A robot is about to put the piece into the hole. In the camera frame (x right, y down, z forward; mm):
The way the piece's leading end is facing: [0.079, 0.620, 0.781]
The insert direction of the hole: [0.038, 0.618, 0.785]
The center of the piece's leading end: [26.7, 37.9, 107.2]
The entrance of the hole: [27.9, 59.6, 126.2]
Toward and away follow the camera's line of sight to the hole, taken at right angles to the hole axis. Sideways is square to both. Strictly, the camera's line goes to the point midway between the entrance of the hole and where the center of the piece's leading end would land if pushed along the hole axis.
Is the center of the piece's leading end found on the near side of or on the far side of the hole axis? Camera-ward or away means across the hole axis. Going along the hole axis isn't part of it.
Far side
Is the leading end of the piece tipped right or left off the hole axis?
Right
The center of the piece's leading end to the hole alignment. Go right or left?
Right
